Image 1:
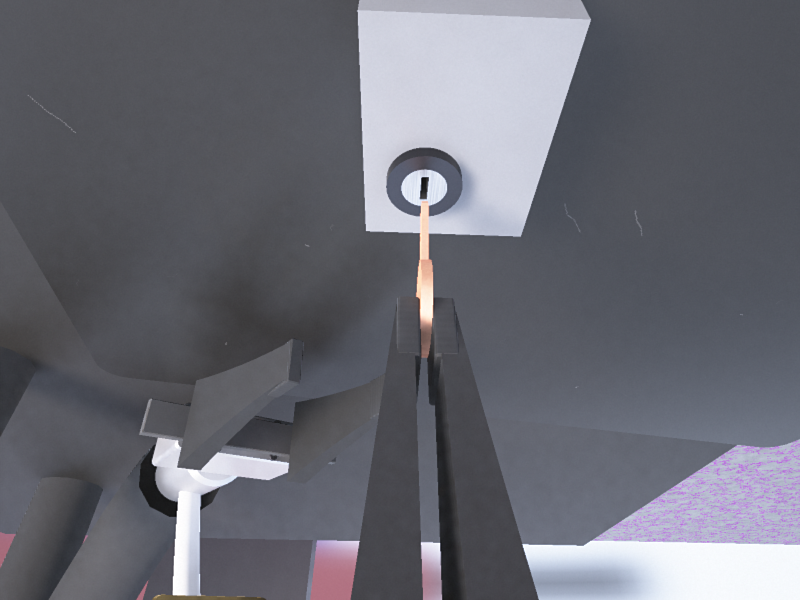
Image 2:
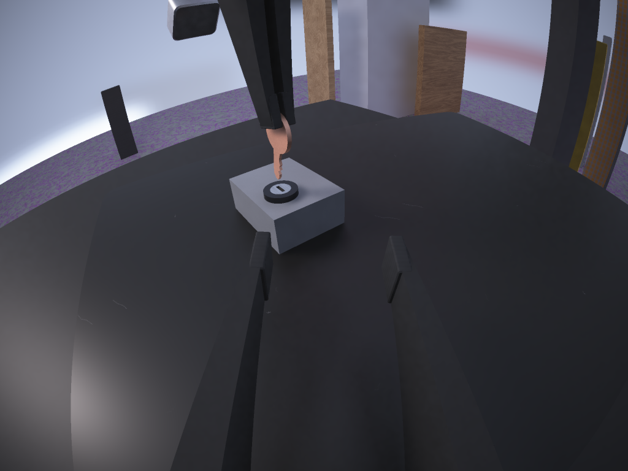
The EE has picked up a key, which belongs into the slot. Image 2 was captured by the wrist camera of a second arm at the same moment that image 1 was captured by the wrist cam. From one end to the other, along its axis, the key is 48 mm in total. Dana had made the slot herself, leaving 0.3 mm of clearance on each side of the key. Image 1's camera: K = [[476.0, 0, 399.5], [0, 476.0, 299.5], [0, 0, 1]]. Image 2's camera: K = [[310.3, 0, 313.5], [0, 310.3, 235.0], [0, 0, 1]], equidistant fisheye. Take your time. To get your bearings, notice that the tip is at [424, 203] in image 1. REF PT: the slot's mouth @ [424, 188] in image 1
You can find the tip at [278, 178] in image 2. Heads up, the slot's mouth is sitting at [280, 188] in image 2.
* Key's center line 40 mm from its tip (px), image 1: [423, 325]
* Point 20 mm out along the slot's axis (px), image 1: [425, 233]
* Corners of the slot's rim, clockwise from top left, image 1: [421, 176], [429, 177], [427, 199], [419, 199]
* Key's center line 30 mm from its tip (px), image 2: [278, 139]
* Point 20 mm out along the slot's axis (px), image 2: [277, 162]
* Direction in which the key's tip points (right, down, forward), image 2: [-0.06, 0.66, 0.75]
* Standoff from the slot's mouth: 8 mm
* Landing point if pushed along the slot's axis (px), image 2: [279, 188]
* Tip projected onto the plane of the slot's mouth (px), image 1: [424, 186]
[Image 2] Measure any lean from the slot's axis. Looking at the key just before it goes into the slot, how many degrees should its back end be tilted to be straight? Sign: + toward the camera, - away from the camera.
-11°
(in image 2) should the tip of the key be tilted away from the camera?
no
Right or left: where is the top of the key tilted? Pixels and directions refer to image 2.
right
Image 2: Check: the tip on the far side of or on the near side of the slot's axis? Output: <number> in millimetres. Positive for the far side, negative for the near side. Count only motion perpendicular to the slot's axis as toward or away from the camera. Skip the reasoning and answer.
1
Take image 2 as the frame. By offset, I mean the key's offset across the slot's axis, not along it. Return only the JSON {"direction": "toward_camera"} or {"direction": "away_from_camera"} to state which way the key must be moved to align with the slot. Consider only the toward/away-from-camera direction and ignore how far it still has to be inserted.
{"direction": "toward_camera"}
